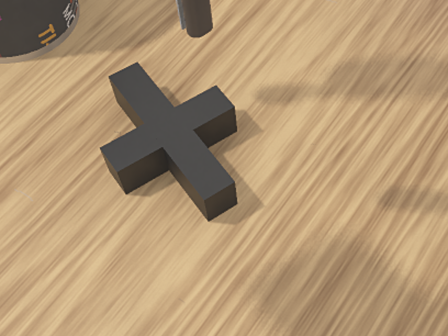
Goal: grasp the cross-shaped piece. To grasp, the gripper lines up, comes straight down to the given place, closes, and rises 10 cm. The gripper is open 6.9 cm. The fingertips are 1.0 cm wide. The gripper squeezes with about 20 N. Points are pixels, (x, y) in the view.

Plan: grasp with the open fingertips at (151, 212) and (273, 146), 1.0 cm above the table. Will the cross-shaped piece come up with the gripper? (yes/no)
yes
